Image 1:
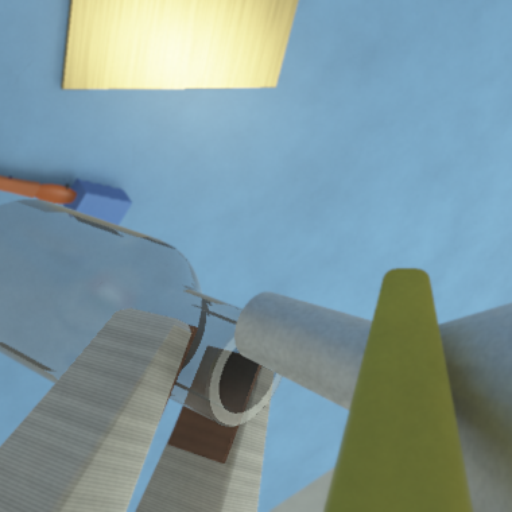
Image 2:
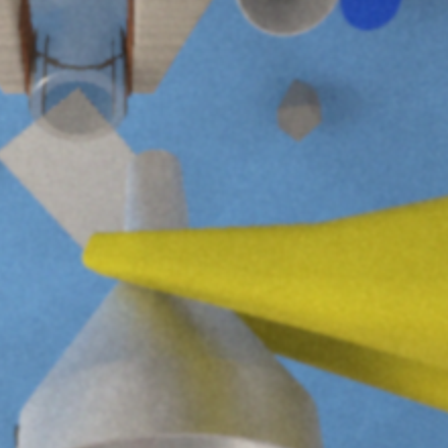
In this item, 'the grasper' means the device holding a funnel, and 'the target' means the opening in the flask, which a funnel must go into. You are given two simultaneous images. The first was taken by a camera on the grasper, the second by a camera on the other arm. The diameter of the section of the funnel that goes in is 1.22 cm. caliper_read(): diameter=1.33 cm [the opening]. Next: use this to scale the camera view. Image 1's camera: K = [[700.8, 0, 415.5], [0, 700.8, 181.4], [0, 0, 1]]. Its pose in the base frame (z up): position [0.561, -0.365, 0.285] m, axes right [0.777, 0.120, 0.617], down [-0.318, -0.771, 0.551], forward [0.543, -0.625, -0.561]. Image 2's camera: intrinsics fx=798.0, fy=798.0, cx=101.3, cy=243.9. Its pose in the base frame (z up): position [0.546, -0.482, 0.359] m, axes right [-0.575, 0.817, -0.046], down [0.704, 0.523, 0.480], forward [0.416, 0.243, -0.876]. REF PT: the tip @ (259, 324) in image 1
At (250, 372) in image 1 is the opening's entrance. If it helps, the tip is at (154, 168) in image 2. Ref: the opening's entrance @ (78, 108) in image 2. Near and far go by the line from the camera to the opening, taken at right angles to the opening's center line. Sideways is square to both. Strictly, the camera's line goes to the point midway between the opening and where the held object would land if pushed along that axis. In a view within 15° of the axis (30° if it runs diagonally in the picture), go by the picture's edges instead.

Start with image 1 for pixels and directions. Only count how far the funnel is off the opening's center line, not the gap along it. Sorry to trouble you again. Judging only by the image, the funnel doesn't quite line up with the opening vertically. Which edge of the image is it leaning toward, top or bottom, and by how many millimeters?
Top, 7.0 mm
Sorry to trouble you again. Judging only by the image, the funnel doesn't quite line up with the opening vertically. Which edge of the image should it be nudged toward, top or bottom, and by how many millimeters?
Bottom, 7.0 mm
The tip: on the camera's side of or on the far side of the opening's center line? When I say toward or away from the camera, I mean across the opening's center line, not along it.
Camera's side
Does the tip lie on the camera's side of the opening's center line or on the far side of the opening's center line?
Camera's side
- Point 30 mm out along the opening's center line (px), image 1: (404, 441)
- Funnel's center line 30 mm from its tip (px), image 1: (438, 395)
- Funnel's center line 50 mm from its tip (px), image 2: (167, 428)
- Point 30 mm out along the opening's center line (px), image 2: (74, 242)
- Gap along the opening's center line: 8.5 mm
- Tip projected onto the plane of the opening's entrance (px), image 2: (152, 134)
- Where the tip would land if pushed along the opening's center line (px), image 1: (218, 308)
